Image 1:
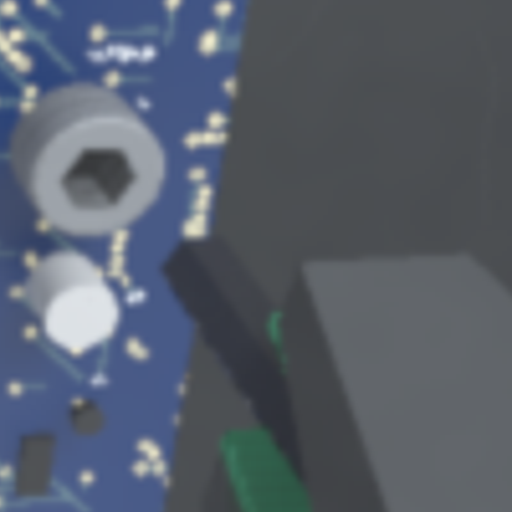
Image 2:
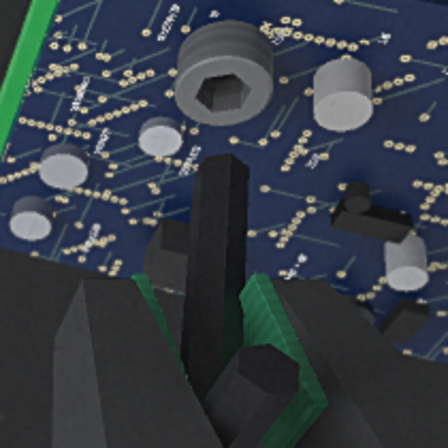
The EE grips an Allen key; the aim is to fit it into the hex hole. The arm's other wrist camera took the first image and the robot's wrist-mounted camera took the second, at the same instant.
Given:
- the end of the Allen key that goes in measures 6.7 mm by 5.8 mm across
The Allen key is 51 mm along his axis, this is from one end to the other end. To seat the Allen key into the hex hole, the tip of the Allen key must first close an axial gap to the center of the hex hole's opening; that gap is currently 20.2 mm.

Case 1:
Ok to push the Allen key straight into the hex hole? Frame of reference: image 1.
No. Move the Allen key 2.8 mm left and 0.7 mm down in the image. Then guide it straight in.
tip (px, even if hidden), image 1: [196, 264]
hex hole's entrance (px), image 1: [98, 179]
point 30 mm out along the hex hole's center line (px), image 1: [199, 322]
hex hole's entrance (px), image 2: [222, 93]
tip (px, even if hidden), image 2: [221, 169]
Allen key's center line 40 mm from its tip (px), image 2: [208, 400]
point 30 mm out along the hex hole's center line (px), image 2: [214, 234]
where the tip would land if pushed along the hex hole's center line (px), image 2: [226, 77]
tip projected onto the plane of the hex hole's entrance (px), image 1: [128, 172]
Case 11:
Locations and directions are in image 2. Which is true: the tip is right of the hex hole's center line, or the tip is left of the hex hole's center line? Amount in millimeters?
right, 0.4 mm
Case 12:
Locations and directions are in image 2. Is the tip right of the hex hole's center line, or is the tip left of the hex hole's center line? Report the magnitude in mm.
right, 0.4 mm
